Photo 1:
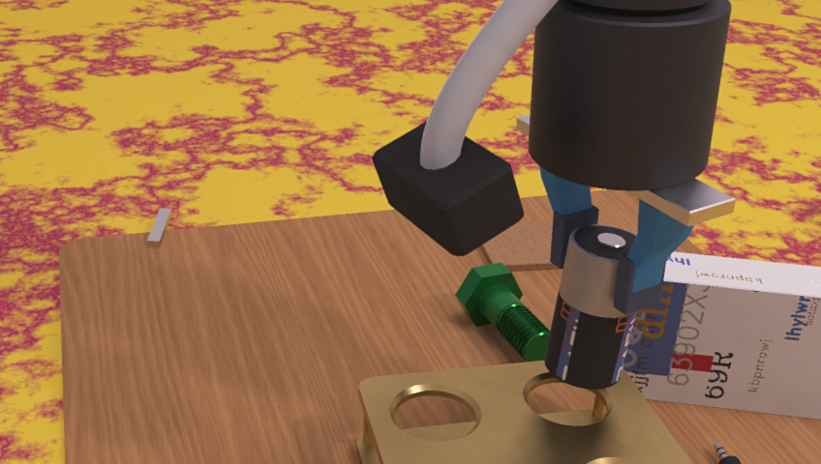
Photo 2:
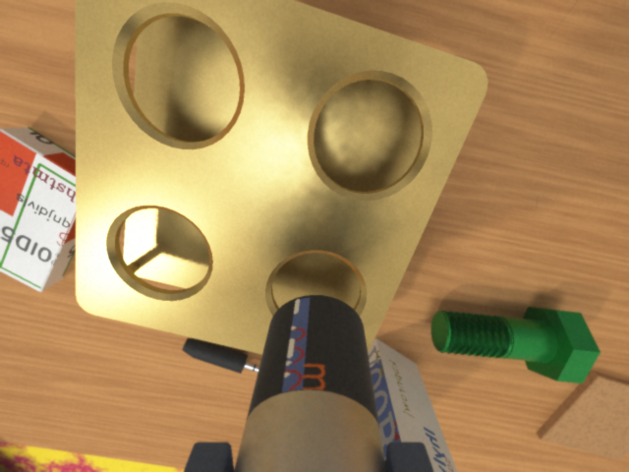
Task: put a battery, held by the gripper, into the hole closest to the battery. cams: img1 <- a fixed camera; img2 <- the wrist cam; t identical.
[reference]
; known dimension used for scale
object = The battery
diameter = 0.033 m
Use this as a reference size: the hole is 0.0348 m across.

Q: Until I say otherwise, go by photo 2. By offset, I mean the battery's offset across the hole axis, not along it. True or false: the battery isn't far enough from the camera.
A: False

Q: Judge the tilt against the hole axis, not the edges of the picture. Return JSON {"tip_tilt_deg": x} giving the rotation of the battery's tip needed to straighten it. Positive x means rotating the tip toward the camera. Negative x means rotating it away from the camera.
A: {"tip_tilt_deg": -3.2}
